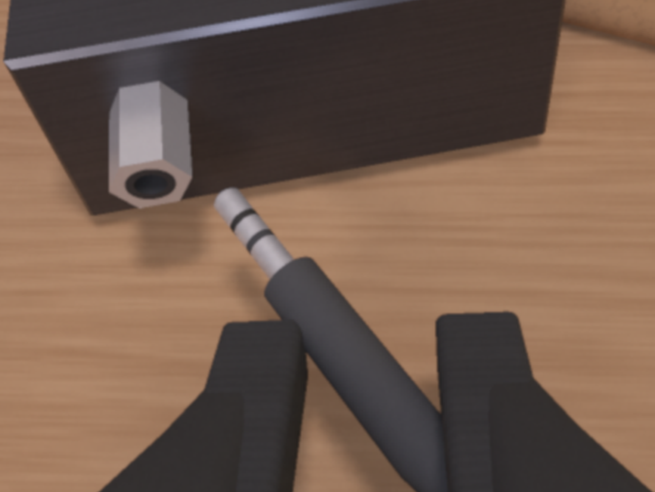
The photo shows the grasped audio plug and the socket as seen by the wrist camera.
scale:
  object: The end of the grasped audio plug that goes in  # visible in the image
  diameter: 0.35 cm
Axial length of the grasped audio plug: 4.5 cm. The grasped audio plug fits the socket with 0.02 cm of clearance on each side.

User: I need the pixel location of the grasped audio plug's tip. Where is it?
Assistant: (224, 196)
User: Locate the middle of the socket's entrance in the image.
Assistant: (150, 184)
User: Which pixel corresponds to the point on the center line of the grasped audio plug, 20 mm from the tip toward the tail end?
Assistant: (321, 318)
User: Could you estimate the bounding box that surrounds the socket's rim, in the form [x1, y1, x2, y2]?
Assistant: [133, 174, 167, 194]
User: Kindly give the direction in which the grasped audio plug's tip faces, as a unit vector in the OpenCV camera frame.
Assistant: [-0.59, -0.61, 0.54]
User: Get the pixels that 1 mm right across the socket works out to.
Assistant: 8.7
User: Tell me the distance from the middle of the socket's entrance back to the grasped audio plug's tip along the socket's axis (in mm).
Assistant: 2.4
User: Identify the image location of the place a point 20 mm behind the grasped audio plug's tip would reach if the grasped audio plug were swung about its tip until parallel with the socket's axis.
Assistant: (239, 352)
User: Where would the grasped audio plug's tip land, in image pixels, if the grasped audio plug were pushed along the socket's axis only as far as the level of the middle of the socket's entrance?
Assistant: (223, 180)
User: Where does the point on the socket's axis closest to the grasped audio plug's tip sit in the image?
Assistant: (151, 200)
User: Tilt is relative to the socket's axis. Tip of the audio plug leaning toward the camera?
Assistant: No
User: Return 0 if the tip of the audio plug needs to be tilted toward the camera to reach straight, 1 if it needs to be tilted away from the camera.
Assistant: 0
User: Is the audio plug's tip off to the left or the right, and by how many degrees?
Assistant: The left, 26.1°
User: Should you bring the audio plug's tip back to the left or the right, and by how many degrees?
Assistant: The right, 26.1°
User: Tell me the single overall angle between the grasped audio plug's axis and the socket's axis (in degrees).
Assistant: 26.5
